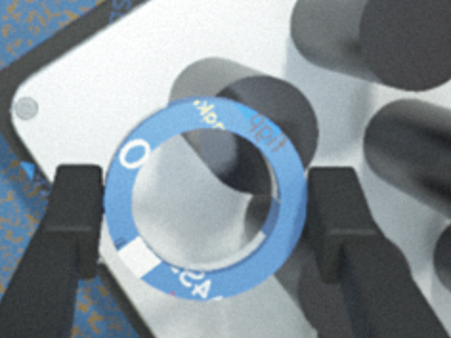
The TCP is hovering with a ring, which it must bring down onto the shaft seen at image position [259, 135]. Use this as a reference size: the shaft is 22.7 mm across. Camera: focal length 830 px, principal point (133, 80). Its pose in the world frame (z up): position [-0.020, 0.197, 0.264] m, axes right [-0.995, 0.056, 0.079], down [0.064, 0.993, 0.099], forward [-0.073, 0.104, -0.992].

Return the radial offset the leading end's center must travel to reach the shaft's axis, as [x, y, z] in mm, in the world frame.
[-13.9, -6.2, 0.0]

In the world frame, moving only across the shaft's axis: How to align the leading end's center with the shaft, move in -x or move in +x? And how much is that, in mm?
-x, 14 mm
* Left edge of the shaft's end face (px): (199, 136)

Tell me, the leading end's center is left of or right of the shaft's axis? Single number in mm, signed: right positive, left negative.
-14

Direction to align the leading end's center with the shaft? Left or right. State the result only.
Right
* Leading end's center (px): (201, 193)

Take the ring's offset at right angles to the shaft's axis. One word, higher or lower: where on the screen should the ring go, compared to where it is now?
higher

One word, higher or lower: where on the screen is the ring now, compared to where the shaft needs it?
lower
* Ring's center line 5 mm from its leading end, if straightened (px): (206, 200)

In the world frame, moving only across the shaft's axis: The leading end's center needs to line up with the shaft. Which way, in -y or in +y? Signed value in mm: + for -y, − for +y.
6
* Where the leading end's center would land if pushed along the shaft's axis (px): (187, 173)
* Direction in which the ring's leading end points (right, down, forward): [-0.08, -0.11, 0.99]
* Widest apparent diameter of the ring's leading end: 197 px
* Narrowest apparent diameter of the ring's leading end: 189 px
